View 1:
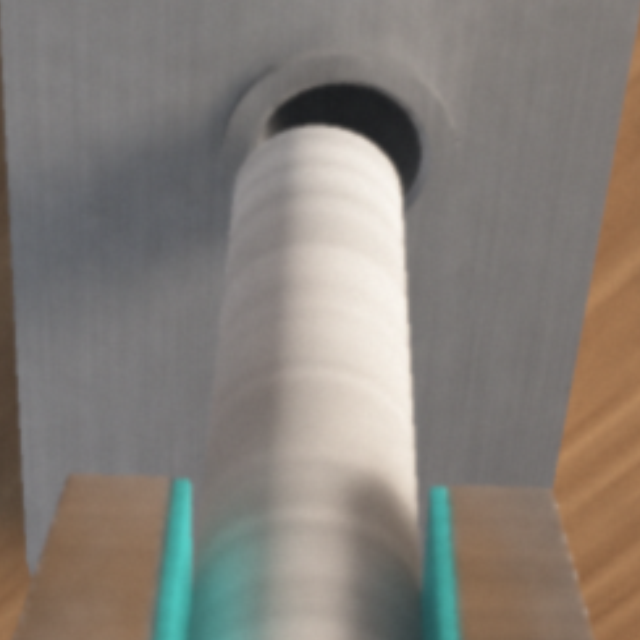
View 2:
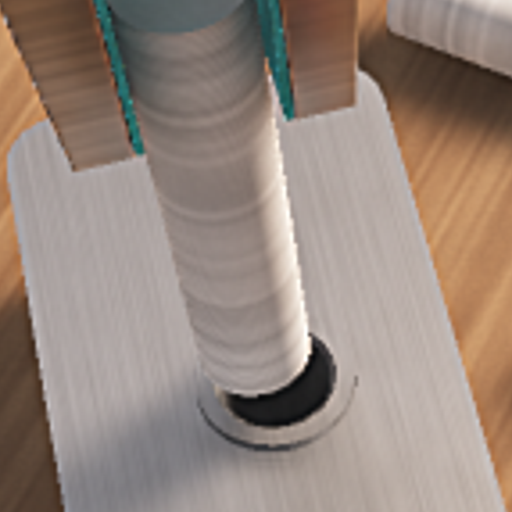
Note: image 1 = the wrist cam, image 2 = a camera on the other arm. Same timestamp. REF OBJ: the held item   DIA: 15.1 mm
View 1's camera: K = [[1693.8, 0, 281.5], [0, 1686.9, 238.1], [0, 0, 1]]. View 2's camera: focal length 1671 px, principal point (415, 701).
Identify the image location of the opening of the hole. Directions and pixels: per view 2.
(274, 376)

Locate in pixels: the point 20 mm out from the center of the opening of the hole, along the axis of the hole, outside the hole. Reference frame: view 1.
(340, 281)

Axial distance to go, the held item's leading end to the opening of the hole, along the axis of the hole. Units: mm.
7.2 mm

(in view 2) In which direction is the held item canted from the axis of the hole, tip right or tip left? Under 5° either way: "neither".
neither

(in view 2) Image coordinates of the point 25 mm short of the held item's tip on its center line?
(228, 223)

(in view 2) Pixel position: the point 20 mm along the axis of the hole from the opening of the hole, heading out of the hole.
(258, 285)

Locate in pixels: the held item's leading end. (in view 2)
(253, 348)

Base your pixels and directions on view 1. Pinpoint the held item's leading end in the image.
(317, 199)

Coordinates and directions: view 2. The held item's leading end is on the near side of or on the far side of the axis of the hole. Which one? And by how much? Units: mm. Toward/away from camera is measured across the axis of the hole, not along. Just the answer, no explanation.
0.0 mm

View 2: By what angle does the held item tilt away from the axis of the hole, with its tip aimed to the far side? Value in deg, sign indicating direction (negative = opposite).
0

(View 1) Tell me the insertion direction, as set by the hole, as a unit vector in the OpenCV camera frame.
[0.02, -0.55, 0.83]

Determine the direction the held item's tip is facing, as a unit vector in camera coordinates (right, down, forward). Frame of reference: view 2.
[0.04, 0.40, 0.91]

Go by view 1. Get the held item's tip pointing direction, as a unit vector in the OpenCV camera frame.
[0.03, -0.55, 0.84]

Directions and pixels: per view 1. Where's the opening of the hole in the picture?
(339, 159)

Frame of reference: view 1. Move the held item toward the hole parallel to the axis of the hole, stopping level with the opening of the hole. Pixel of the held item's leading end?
(317, 158)

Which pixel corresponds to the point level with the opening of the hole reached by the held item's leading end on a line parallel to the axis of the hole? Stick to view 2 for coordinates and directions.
(259, 379)

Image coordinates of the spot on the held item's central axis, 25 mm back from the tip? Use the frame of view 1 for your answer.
(312, 367)
